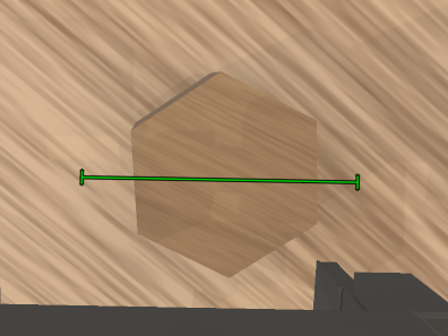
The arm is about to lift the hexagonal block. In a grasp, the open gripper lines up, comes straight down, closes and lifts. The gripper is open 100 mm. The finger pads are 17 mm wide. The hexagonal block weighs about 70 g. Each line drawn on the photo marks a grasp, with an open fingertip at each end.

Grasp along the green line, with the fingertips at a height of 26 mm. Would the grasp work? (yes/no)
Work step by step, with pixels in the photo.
Open fingertips: (81, 177) and (357, 182)
Way in: clear.
The fingers overlap it by 8 mm from their tips.
Width at the pads: 63 mm
Once gripped, the pads press on it head-on.
Weight: about 70 g
Center of mass: (219, 168), 2 mm horizontally from the middle of where it's gripped
The pads can hold that.
Answer: yes
